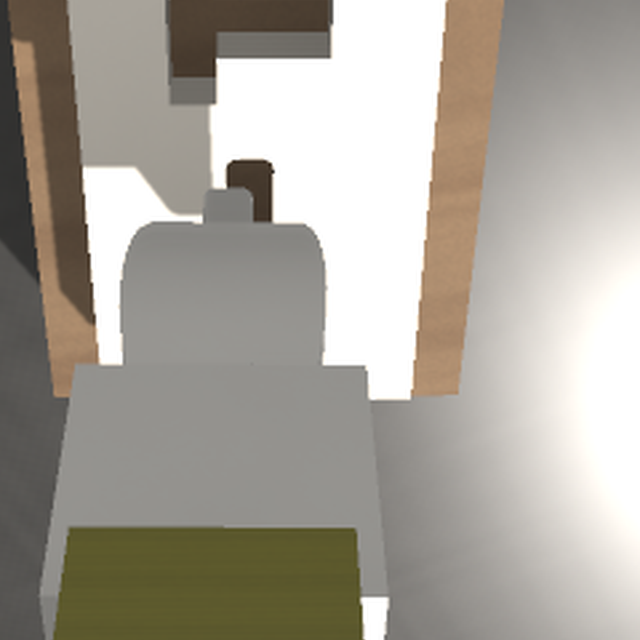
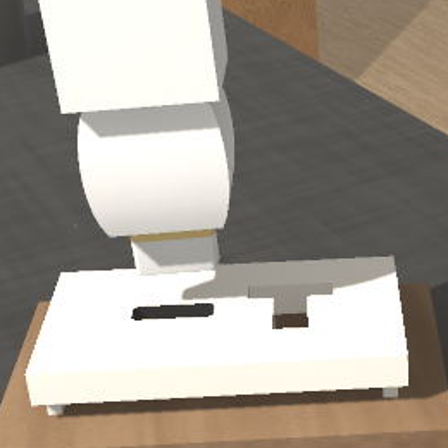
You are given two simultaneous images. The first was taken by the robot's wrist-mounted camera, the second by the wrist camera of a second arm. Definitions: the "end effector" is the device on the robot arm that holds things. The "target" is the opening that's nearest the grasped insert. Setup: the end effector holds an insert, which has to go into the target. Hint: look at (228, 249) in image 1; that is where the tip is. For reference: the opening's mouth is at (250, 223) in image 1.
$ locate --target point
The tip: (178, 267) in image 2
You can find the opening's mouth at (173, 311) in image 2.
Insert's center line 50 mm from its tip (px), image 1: (220, 545)
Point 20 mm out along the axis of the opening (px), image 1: (251, 312)
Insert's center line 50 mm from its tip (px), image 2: (142, 43)
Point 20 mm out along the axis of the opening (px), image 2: (162, 229)
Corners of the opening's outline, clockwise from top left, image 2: (133, 306), (215, 302), (213, 316), (130, 320)
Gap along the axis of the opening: 9.4 mm
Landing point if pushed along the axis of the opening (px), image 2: (183, 305)
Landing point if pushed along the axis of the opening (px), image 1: (229, 209)

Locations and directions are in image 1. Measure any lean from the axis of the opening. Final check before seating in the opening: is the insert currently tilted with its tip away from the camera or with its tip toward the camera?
It is tilted with its tip 2° toward the camera.

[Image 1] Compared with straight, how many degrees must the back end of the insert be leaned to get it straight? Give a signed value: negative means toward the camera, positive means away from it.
-2°

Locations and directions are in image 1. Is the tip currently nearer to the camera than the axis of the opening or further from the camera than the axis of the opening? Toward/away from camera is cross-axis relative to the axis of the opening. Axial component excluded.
Nearer

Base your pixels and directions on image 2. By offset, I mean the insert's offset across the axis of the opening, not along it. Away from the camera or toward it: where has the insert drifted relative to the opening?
Away from it

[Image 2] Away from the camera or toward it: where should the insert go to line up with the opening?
Toward it
